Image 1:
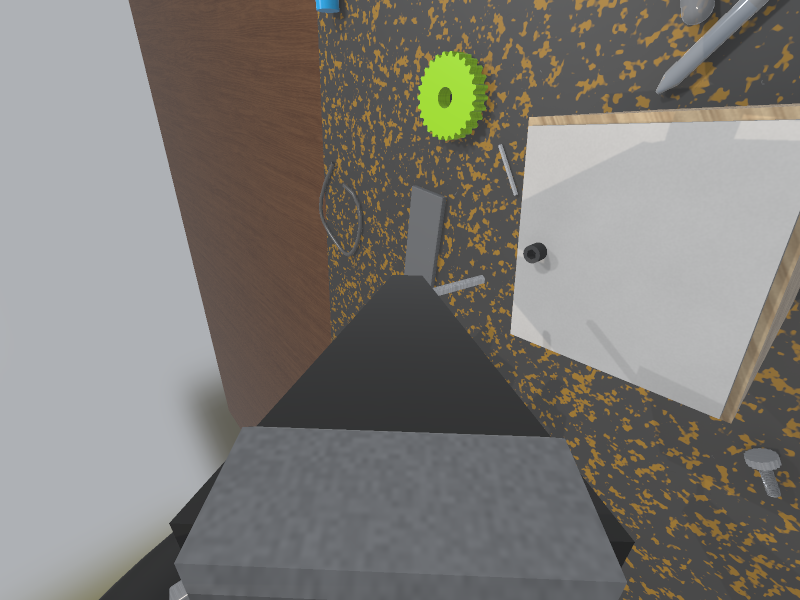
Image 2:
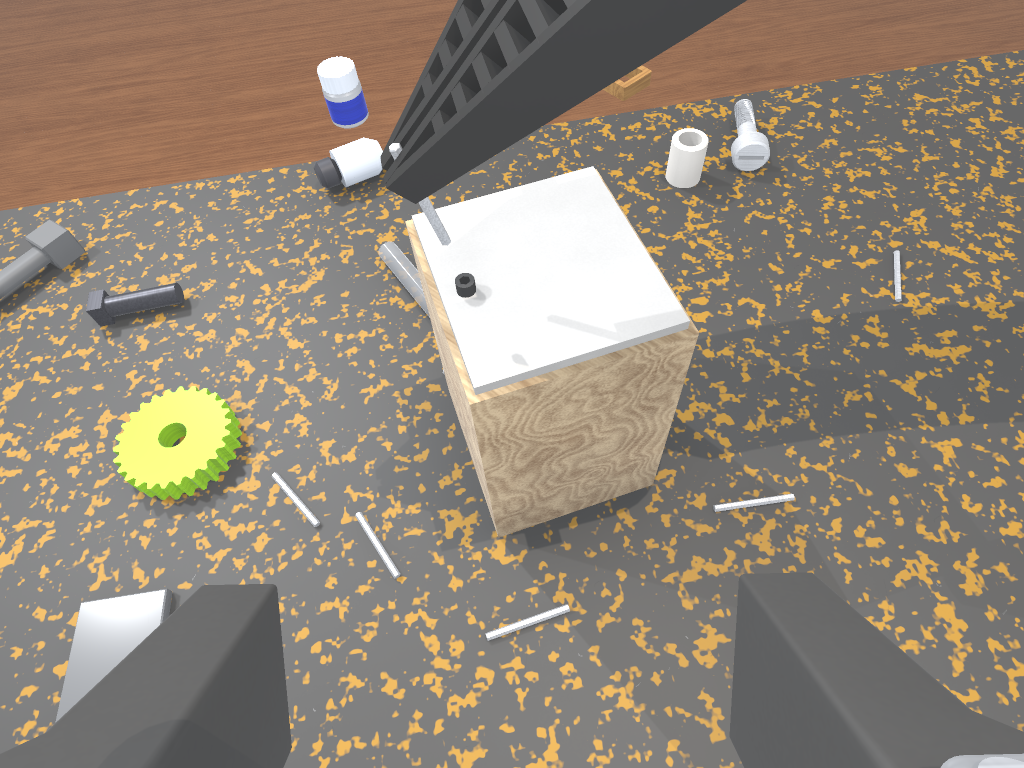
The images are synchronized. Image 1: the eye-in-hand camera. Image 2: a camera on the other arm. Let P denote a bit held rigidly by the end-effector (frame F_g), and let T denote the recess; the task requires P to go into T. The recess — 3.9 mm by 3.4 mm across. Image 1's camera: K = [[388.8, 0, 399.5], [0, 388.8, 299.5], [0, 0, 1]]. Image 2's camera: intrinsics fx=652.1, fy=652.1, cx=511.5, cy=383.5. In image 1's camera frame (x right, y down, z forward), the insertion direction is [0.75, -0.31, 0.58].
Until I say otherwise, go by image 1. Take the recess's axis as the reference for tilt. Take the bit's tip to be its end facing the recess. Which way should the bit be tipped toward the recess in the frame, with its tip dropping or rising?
rising
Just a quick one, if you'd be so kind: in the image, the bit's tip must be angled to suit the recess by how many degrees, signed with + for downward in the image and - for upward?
-7°
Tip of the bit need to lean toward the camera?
No
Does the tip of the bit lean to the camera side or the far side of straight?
It leans to the camera side, by 11°.
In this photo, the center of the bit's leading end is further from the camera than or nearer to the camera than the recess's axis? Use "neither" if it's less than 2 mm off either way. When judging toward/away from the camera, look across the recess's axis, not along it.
Further
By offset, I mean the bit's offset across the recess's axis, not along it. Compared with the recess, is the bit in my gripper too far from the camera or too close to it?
It's too far from the camera.
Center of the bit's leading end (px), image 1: [482, 279]
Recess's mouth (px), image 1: [531, 254]
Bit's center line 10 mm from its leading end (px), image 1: [458, 285]
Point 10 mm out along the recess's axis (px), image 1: [515, 261]
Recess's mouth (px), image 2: [464, 280]
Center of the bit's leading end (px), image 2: [446, 242]
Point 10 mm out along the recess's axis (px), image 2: [461, 259]
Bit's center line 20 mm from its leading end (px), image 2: [420, 194]
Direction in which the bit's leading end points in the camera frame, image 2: [0.27, 0.46, 0.85]
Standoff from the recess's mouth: 22.5 mm
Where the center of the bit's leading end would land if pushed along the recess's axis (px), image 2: [456, 292]
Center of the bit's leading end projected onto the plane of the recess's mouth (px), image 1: [520, 262]
